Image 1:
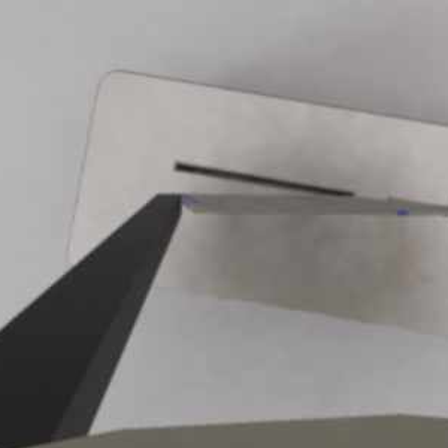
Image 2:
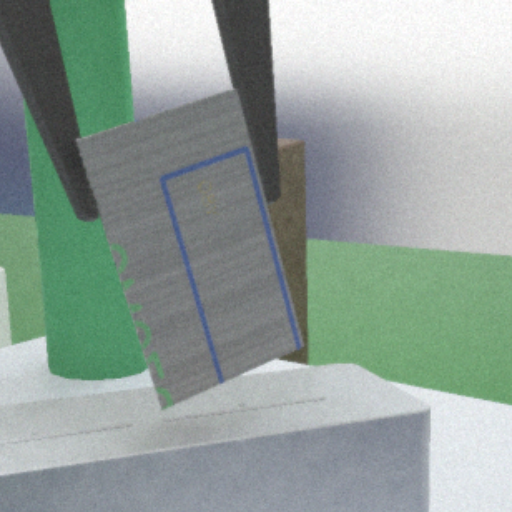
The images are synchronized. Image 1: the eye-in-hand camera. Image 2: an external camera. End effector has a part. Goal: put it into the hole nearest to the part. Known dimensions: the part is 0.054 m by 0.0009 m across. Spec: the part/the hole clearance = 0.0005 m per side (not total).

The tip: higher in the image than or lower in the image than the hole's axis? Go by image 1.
lower
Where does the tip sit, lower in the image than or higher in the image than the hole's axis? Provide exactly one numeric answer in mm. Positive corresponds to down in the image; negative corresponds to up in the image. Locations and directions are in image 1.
4.8
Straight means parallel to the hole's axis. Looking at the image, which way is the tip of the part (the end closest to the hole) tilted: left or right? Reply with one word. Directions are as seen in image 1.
left
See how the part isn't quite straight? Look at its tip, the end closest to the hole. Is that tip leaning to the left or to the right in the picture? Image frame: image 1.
Left
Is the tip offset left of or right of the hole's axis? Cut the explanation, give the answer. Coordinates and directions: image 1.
right
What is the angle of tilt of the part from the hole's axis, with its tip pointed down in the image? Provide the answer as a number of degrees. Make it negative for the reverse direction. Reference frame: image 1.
-3
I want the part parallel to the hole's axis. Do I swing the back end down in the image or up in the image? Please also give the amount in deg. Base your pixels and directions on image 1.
up, 3°
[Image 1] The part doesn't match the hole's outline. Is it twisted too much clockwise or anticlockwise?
anticlockwise
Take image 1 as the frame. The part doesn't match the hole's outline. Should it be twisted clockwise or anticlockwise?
clockwise
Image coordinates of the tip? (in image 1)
(267,196)
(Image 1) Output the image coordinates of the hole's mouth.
(265,181)
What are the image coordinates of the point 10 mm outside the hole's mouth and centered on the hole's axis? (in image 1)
(262,179)
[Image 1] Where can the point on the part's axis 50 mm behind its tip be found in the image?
(308,203)
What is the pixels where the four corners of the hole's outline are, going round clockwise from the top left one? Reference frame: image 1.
(178,163), (353,192), (352,198), (177,169)
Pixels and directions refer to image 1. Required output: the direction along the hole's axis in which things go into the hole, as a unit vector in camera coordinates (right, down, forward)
[-0.01, 0.05, 1.00]
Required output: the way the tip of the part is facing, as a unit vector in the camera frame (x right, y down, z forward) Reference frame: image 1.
[-0.24, 0.00, 0.97]
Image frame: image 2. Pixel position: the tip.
(235,377)
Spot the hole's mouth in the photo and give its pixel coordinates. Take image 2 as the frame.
(247,408)
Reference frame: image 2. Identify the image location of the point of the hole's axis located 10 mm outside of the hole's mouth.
(246,379)
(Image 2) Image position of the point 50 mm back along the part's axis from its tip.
(192,229)
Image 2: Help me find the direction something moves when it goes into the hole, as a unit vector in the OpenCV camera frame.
[-0.04, 0.94, 0.34]
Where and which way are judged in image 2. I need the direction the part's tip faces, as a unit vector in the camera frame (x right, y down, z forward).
[0.17, 0.88, 0.45]
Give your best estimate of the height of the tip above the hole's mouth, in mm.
9.7 mm
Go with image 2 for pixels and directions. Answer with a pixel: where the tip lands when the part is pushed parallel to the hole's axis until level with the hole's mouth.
(236,405)
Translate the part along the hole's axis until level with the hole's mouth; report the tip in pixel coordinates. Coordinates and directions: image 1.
(268,196)
